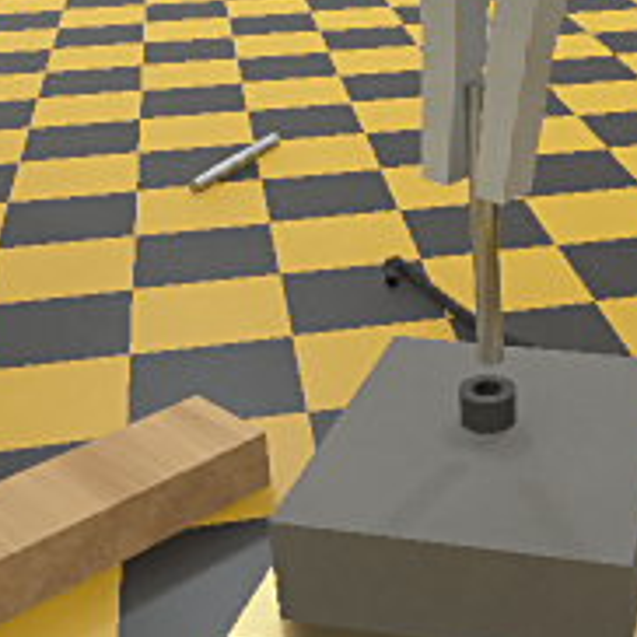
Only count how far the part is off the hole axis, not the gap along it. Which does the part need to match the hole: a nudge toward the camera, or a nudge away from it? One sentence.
It needs a nudge away from the camera.
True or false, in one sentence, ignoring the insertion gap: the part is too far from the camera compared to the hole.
False, it is not too far from the camera.
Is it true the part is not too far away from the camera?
Yes
